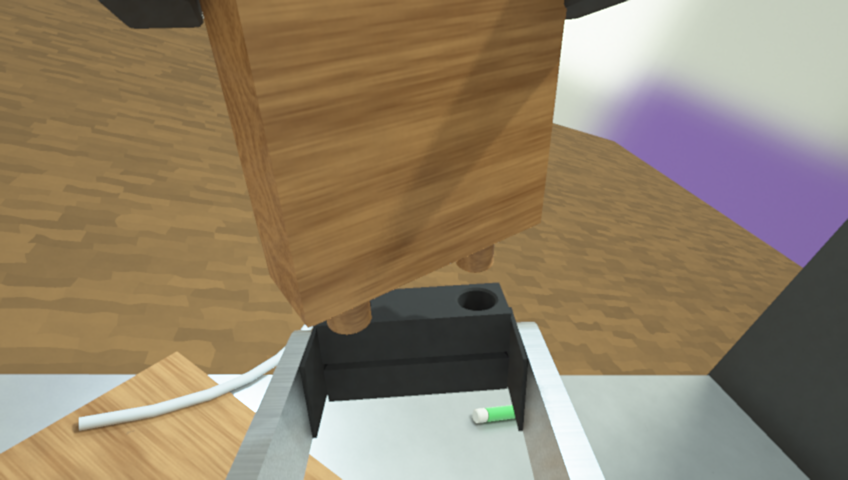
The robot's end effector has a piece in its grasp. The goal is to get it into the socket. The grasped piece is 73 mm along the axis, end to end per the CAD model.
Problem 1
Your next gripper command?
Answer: Swing the piece's tail end 7 degrees further from the camera, pivoting on its tip. Roll it 31 degrees clockwise, as seen from its tail end. Move the piece 0.08 cm to the left and 1.32 cm further from the camera. Then push it straight in.
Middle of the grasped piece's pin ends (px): [416, 289]
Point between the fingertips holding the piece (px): [398, 12]
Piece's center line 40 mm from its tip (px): [406, 84]
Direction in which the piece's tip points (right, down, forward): [0.03, 0.84, 0.55]
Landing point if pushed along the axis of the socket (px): [418, 337]
